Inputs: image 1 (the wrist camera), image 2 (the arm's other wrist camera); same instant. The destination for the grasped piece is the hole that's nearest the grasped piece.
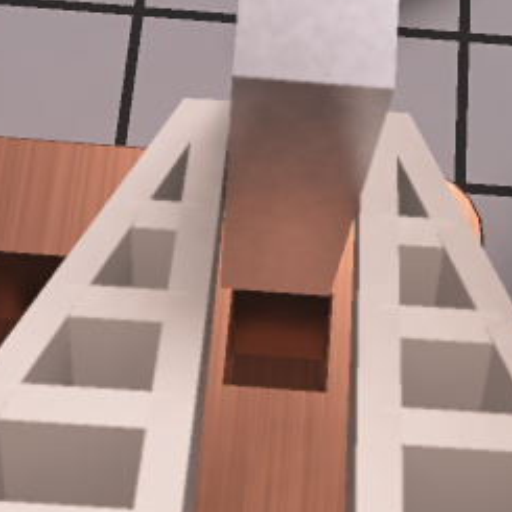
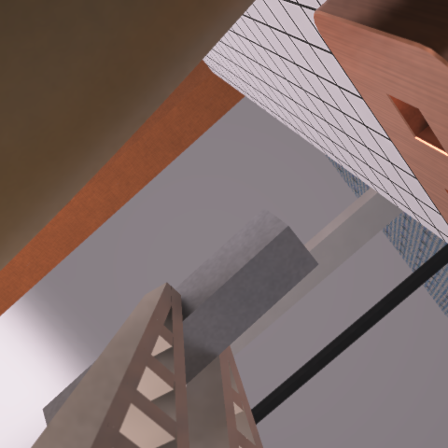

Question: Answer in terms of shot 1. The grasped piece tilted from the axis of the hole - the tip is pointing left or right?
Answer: Left
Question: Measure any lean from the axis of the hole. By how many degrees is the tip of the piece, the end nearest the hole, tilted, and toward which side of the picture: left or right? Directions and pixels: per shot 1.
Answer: 1.8° to the left
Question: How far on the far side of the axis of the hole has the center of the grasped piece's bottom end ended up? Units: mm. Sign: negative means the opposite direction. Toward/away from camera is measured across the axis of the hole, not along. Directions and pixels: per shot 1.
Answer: 0.4
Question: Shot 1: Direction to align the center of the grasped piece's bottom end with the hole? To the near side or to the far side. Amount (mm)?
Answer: Near side, 0.4 mm
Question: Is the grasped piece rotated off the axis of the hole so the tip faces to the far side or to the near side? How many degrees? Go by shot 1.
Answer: Far side, 5.2°
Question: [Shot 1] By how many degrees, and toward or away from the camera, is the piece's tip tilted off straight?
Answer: 5.2 degrees, away from the camera.
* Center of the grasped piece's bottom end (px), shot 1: [278, 238]
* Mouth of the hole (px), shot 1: [278, 338]
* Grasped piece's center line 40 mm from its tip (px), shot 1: [308, 69]
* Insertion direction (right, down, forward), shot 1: [-0.05, 0.48, 0.88]
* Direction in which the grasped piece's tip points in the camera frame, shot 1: [-0.08, 0.39, 0.92]
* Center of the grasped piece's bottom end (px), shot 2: [291, 235]
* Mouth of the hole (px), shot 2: [416, 124]
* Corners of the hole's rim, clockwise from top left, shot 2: [387, 94], [418, 109], [447, 155], [414, 137]
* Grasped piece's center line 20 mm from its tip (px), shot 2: [200, 317]
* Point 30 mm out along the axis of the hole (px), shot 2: [274, 247]
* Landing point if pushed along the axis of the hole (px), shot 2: [417, 126]
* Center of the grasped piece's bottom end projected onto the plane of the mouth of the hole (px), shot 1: [273, 334]
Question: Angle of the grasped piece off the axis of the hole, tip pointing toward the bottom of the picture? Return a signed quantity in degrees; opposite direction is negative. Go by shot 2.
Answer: -1.2
